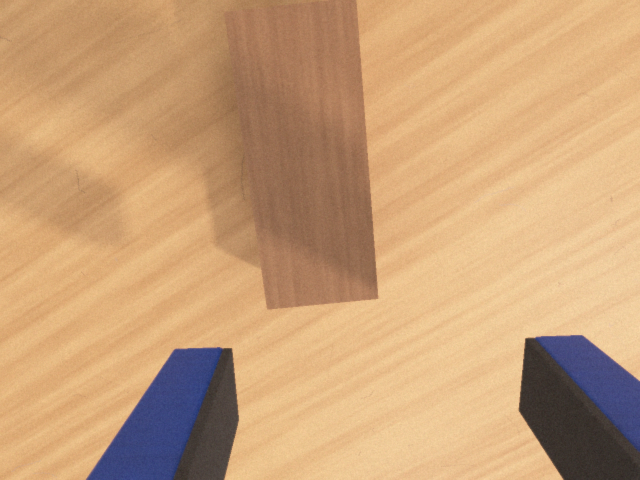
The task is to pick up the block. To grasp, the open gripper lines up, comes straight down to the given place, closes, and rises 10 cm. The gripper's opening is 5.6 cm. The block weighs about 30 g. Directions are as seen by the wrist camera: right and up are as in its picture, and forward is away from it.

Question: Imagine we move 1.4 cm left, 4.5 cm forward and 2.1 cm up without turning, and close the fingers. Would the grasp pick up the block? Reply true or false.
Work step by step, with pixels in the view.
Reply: Open fingertips: [216, 263] and [409, 257]
Their height above the table: 0.5 cm
Way in: clear.
The fingers overlap it by 1.9 cm from their tips.
Width at the pads: 2.8 cm
Once gripped, the pads press on it head-on.
Weight: about 30 g
Center of mass: [308, 161], 3.1 cm horizontally from the middle of where it's gripped
The pads can hold that.
Answer: true

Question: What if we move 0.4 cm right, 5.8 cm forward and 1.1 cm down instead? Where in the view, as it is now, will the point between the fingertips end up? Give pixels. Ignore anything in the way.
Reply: [367, 360]

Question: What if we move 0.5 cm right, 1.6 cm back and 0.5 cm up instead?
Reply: [423, 376]

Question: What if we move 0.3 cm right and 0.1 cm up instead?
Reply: [392, 376]

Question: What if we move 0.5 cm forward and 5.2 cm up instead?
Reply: [377, 122]
